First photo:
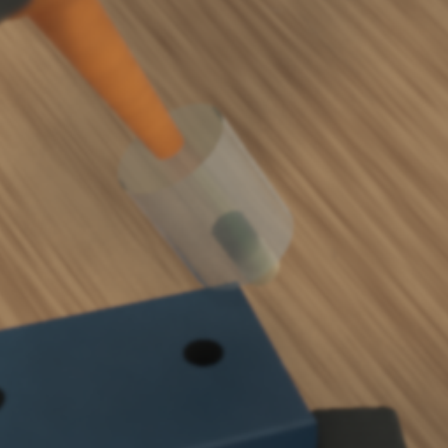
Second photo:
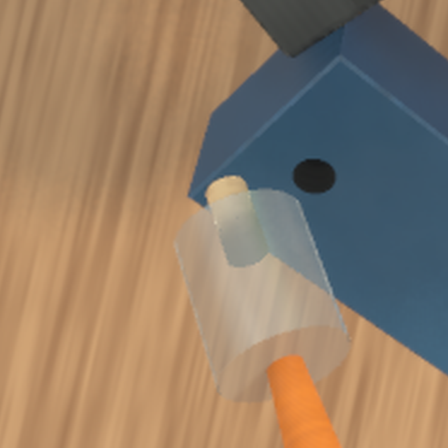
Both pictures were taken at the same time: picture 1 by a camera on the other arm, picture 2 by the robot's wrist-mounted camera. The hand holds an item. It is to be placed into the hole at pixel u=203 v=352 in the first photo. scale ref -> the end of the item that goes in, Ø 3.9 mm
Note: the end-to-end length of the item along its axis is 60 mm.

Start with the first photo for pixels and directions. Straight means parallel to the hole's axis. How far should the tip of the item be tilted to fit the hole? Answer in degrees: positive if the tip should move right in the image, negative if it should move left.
-27.9°
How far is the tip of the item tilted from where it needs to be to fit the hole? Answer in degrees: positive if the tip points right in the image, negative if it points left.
+27.9°
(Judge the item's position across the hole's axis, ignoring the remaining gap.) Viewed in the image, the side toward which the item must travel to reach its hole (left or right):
Left
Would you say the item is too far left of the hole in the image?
No
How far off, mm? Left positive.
-6.7 mm
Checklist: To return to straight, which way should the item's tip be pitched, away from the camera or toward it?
The tip should be pitched 10.1° toward the camera.
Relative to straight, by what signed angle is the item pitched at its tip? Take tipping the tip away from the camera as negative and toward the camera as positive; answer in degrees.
-10.1°
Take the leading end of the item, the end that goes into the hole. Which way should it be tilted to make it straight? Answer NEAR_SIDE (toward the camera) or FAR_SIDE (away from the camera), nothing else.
NEAR_SIDE
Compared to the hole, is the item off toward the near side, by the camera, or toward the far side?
Toward the far side, 5.2 mm.
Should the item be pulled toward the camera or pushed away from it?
pulled
